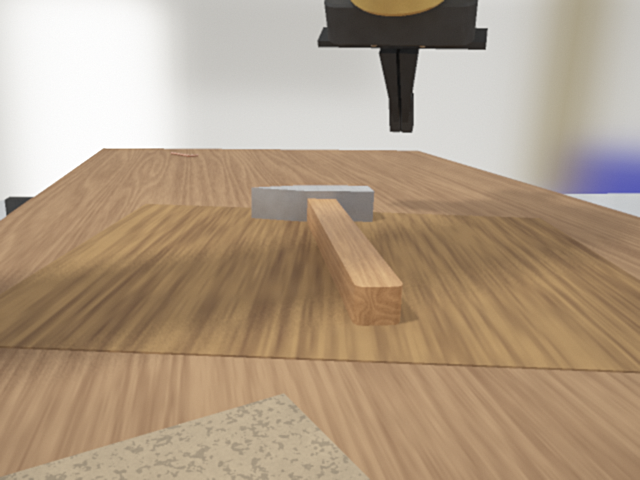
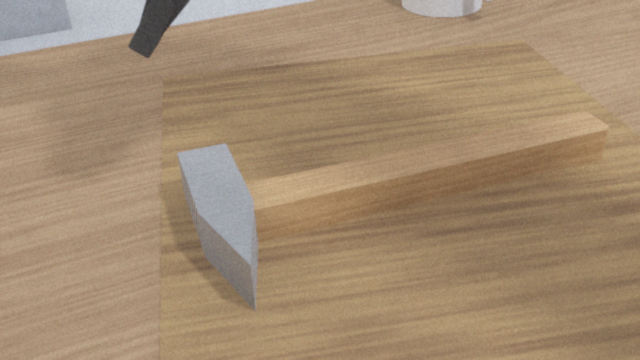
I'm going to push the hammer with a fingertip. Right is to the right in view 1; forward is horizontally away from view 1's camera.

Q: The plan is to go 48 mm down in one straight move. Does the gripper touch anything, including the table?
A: No
